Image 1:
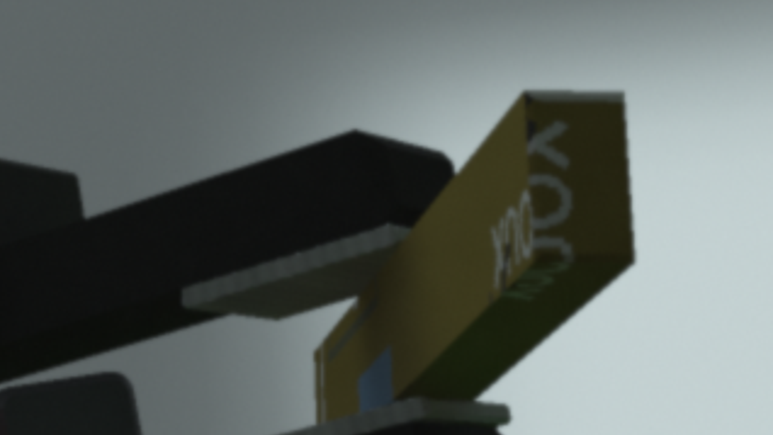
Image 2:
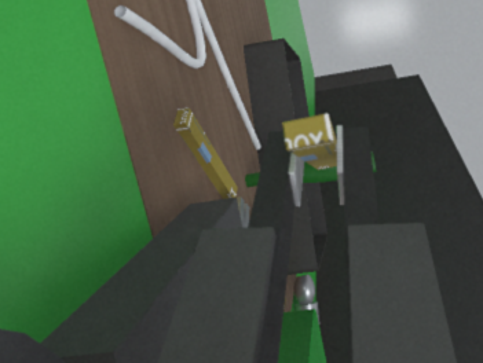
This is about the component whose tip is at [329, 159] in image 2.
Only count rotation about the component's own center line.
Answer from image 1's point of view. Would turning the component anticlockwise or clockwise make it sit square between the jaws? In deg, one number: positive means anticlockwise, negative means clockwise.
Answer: +8.5
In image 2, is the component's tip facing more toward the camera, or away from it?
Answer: away
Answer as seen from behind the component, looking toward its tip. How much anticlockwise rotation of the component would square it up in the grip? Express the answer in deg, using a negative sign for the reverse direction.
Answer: -8.5
